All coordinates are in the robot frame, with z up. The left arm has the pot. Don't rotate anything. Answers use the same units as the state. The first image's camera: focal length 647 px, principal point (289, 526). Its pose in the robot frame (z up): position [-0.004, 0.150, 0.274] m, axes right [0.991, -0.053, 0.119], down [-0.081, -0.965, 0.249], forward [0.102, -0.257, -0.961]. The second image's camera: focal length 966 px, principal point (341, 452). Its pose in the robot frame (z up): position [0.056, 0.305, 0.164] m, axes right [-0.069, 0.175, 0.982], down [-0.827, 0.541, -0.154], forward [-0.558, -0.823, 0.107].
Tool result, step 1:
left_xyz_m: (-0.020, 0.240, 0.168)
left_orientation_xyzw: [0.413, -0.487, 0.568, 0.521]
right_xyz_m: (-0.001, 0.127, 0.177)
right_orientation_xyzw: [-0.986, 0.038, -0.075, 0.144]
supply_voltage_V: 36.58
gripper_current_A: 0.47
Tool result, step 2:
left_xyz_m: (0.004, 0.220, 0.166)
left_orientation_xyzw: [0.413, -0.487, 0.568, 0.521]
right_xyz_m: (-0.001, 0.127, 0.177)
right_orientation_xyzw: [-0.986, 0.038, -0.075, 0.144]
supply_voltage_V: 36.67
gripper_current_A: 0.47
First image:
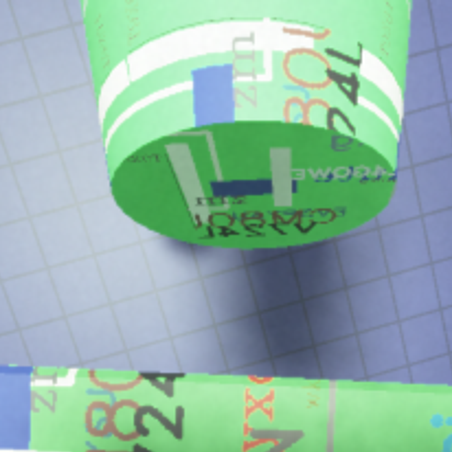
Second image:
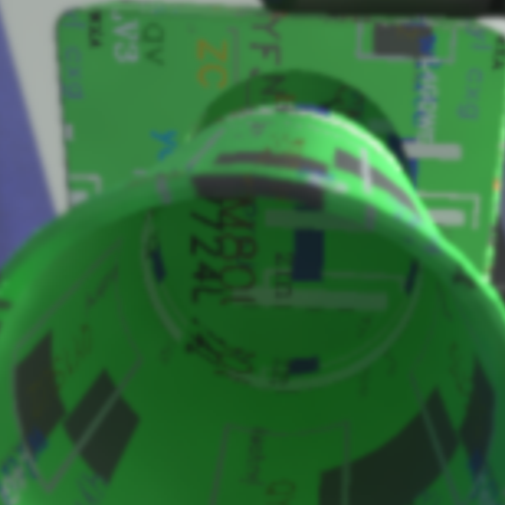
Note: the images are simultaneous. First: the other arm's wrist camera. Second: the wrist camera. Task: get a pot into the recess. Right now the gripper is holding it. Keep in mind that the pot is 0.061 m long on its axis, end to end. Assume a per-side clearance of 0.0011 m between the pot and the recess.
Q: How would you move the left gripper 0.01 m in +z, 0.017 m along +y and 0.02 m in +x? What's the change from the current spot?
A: (0.020, 0.017, 0.010)
